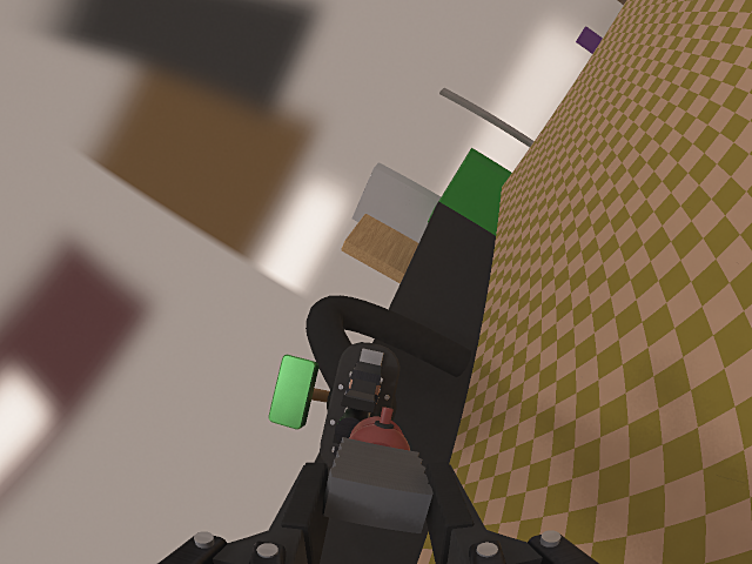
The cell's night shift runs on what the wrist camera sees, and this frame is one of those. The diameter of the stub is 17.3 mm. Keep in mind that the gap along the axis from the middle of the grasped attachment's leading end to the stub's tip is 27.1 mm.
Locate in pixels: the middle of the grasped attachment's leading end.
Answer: x=376, y=442
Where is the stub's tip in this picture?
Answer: x=350, y=432
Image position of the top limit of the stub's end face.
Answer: x=349, y=417
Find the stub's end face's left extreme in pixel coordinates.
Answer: x=334, y=431
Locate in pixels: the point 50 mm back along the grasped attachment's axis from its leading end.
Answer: x=377, y=479
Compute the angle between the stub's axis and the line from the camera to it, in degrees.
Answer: 12 deg
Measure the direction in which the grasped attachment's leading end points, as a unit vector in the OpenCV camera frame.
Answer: [0.00, 0.19, 0.98]
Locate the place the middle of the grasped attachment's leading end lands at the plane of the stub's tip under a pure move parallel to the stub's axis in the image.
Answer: x=376, y=431
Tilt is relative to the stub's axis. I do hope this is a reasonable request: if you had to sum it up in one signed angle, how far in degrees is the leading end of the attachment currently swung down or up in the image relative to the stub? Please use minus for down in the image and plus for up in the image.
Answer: +2°
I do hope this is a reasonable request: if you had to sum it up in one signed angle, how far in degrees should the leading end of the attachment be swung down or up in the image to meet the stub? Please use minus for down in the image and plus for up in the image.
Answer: -2°
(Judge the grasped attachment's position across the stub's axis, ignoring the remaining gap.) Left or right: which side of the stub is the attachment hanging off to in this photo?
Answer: right
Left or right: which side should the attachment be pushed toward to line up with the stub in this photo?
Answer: left
